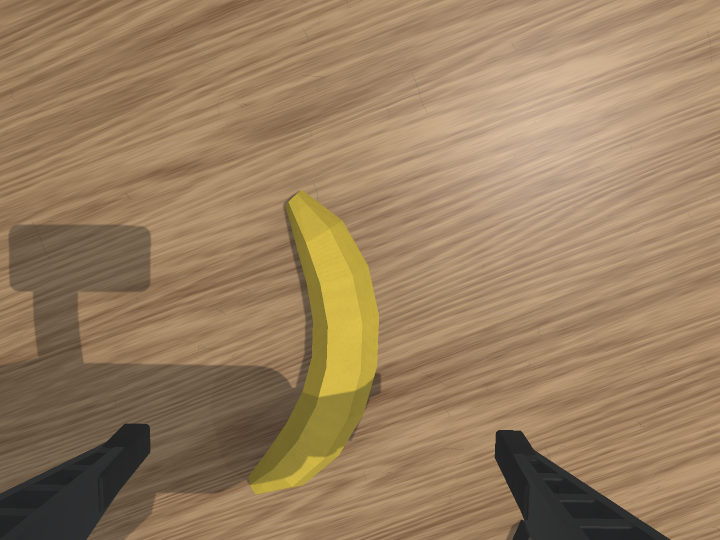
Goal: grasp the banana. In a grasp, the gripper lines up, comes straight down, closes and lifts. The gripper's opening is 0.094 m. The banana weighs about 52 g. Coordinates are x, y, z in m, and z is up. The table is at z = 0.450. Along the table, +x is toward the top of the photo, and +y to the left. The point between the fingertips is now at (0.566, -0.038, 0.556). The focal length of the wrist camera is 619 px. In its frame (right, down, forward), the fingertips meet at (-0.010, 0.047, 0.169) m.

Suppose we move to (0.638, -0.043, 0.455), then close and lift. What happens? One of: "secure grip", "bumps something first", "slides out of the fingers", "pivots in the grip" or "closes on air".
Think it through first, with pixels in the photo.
Open fingertips: (235, 179) and (459, 182)
Their height above the table: 0.005 m
Way in: clear.
Between the pads: nothing. They close 0.002 m to the side of it.
Answer: closes on air
